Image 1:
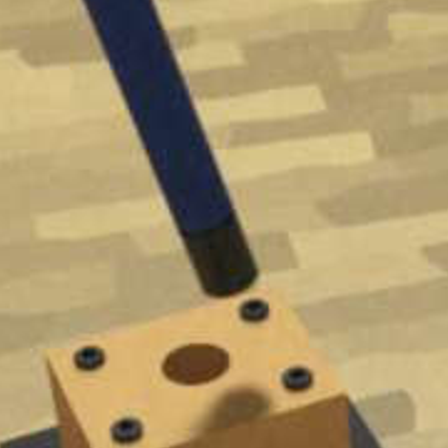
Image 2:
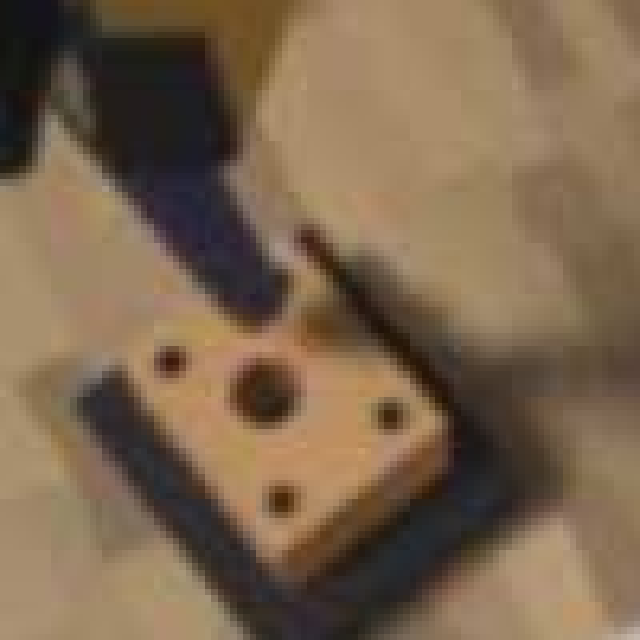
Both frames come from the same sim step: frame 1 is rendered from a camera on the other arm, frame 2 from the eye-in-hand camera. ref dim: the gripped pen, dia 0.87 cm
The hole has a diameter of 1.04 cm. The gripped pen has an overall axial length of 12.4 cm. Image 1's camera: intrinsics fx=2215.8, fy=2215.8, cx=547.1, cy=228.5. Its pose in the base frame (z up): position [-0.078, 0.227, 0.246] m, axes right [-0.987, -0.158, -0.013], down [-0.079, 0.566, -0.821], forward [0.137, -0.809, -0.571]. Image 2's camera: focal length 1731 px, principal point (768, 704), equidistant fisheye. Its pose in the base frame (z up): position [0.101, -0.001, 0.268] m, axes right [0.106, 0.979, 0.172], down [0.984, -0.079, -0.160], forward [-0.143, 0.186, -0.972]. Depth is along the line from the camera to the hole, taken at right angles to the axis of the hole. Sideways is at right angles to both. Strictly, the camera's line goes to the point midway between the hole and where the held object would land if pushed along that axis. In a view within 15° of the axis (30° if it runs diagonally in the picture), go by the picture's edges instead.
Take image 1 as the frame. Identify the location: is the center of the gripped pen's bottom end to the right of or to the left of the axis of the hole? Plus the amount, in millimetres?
Right, 6.7 mm
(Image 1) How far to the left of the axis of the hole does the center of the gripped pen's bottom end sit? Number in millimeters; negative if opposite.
-6.7
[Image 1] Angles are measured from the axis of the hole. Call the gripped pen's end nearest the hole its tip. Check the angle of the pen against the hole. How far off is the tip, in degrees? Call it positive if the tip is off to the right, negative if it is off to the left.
+13°
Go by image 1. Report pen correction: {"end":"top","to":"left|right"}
{"end":"top","to":"right"}
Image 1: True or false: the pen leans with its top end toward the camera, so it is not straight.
False
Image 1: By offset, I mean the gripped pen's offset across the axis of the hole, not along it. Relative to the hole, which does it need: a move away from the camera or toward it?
away
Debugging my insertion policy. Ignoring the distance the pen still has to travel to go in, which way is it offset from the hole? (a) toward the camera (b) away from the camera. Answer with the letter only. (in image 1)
a
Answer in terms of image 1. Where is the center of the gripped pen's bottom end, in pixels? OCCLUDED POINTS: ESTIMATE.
(232, 285)
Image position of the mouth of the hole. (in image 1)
(196, 364)
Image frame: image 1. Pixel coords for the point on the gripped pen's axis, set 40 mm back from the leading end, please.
(137, 49)
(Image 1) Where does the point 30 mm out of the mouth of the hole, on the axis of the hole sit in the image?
(174, 198)
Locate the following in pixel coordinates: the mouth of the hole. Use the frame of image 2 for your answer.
(266, 392)
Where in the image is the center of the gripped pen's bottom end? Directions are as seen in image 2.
(254, 300)
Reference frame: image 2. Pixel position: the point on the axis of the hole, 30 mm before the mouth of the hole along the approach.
(241, 310)
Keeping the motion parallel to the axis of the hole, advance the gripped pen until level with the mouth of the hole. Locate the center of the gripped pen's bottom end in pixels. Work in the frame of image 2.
(266, 343)
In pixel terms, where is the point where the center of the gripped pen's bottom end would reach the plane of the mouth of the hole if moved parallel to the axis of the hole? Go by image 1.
(242, 369)
